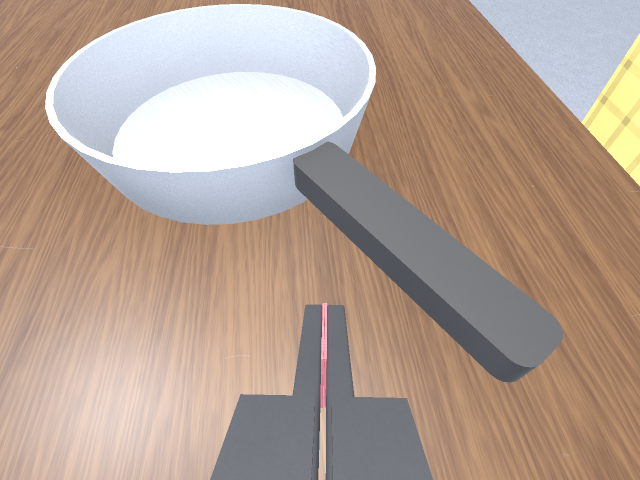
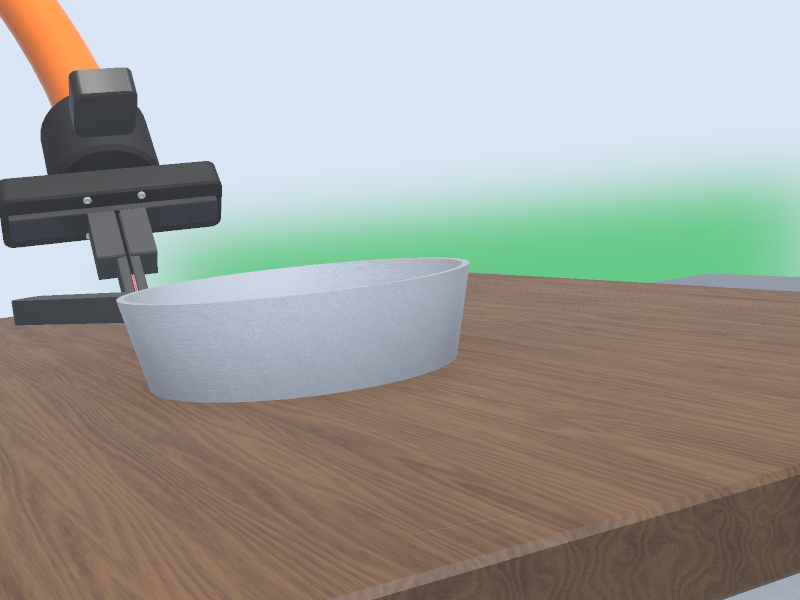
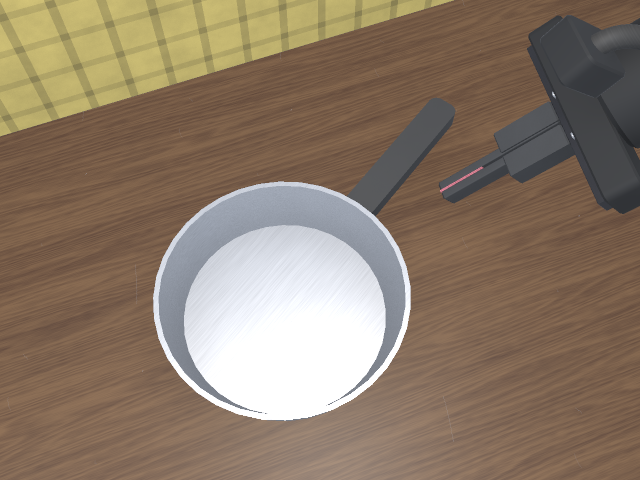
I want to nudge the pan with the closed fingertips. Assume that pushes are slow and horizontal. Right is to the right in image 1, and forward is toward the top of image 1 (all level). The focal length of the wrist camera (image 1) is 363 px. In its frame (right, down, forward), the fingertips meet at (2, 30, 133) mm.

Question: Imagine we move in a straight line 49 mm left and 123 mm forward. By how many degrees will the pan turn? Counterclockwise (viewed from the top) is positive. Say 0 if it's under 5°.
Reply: 0

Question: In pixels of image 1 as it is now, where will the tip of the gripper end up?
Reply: (238, 123)
